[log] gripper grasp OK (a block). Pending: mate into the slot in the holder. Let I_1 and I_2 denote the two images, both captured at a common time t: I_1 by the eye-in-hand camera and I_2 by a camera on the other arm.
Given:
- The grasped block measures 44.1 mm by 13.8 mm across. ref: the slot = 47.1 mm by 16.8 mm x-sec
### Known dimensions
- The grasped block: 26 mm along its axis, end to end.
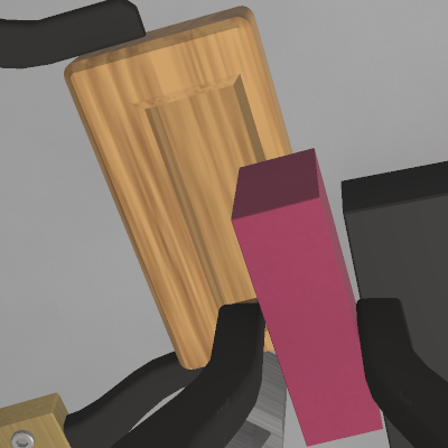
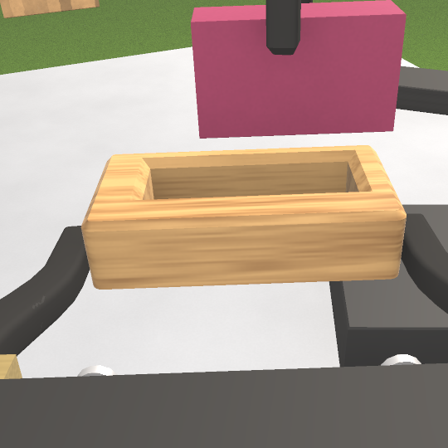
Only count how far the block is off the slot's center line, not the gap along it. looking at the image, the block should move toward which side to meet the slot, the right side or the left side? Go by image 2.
the left side
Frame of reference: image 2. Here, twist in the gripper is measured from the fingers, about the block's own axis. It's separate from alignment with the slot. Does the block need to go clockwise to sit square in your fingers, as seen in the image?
Yes
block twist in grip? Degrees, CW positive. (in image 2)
-13°
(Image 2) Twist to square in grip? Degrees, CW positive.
+13°
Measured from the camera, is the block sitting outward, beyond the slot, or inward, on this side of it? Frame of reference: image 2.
Outward
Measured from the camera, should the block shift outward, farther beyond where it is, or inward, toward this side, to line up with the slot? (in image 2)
Inward
